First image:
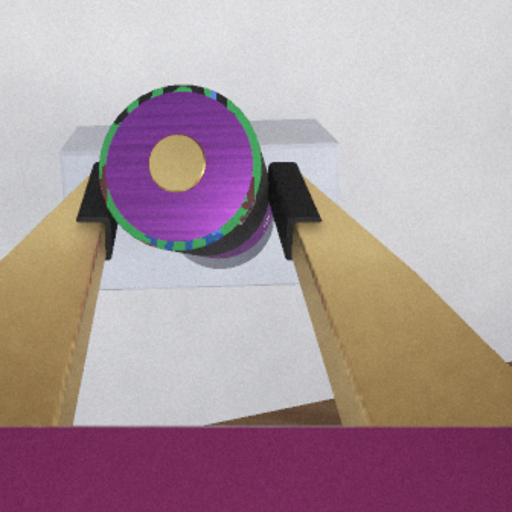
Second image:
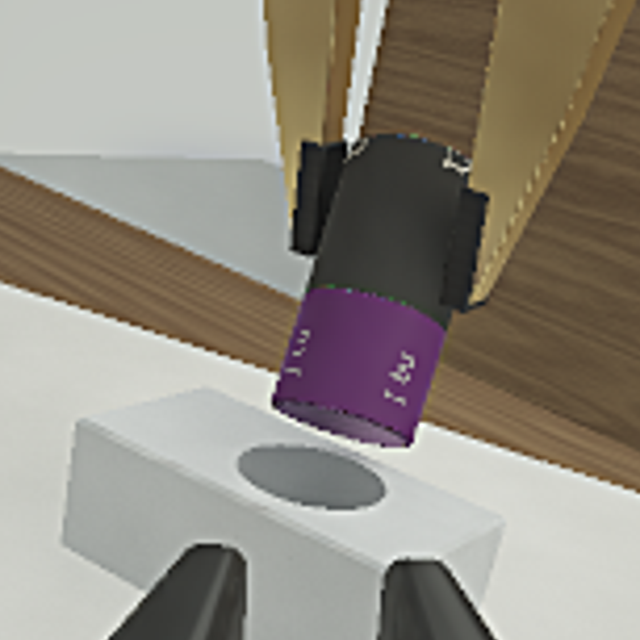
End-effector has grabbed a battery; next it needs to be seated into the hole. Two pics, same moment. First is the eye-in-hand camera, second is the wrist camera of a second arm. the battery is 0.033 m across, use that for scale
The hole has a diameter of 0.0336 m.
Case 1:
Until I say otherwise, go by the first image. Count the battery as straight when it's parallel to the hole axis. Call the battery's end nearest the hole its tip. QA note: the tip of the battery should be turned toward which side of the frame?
Left
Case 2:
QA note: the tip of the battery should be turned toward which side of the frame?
Left
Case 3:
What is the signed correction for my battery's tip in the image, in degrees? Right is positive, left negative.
-6.2°
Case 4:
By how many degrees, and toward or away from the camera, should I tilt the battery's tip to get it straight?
29.5 degrees, toward the camera.
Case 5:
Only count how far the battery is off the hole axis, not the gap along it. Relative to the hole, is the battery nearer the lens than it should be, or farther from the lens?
Nearer
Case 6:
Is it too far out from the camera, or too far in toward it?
Too far in toward the camera, 10 mm.
